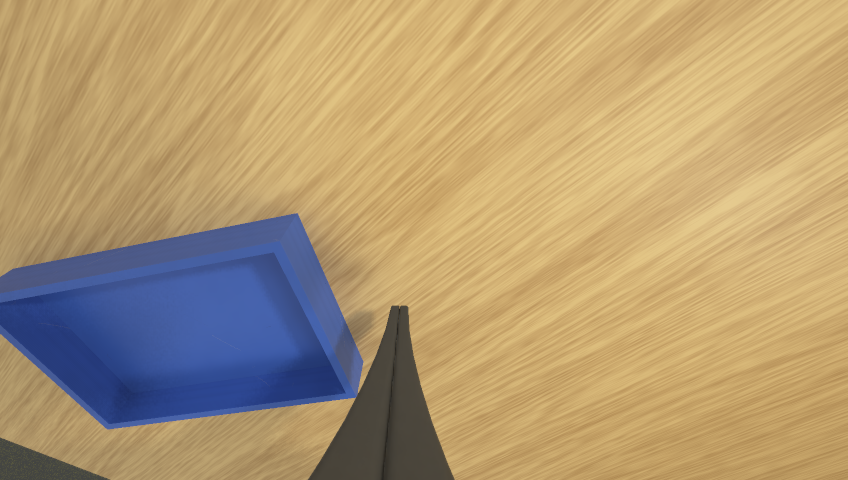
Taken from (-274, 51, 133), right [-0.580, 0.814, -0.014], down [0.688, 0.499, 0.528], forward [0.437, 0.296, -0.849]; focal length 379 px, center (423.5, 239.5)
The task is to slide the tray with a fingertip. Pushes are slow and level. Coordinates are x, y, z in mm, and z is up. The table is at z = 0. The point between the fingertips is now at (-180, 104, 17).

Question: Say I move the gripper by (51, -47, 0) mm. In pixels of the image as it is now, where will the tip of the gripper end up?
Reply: (242, 336)

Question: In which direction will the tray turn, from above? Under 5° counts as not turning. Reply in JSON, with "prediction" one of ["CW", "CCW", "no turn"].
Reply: {"prediction": "no turn"}

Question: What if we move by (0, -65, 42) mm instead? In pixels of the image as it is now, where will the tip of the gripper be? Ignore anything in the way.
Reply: (187, 314)
